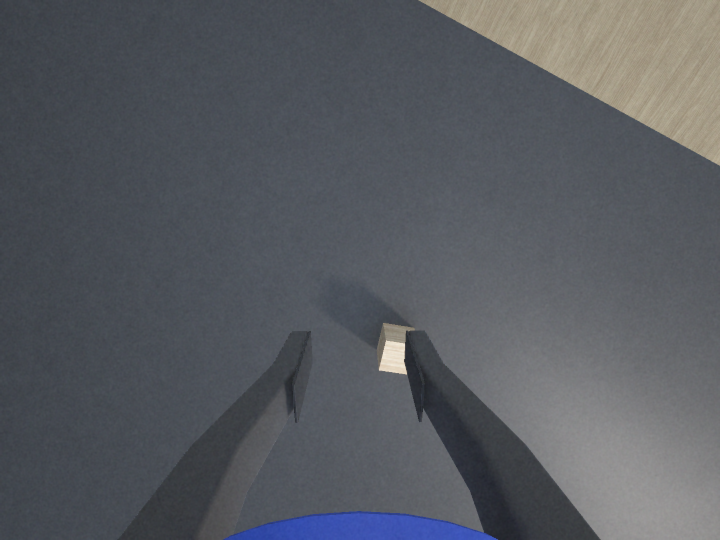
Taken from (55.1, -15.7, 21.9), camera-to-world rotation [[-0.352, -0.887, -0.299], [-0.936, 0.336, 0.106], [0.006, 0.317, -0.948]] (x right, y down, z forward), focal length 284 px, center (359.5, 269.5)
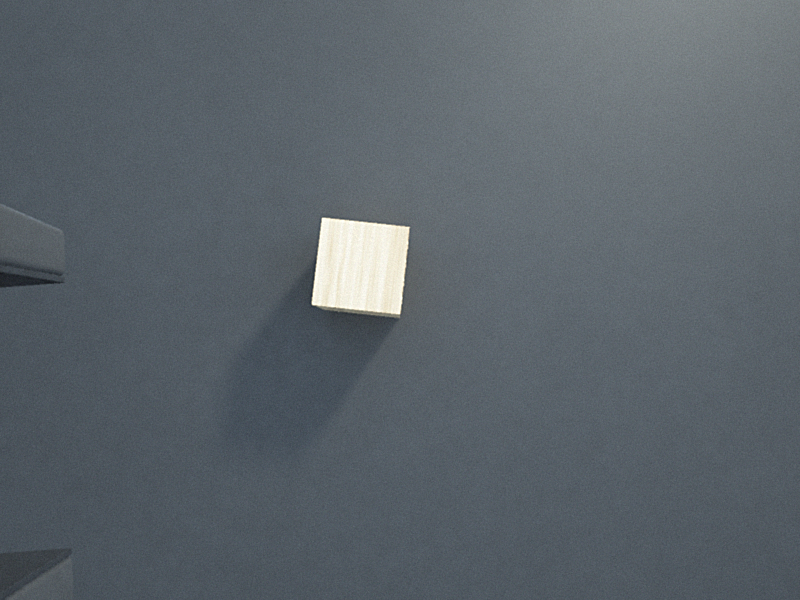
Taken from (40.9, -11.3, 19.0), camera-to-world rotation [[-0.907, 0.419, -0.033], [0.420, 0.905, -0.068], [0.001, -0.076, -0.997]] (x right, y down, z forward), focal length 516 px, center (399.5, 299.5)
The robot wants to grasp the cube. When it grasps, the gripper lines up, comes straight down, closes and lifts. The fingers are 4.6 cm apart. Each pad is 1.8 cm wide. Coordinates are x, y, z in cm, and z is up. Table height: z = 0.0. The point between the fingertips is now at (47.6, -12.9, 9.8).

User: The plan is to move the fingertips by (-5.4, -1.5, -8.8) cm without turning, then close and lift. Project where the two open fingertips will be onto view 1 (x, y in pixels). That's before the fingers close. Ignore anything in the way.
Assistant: (370, 332) and (425, 332)

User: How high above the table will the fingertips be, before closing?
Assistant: 1.0 cm

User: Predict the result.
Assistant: It's held firmly, and lifts cleanly.

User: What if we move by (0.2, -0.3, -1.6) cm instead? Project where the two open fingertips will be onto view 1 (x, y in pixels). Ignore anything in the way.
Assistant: (319, 325) and (403, 325)

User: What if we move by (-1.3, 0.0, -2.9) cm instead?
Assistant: (328, 336) and (404, 336)
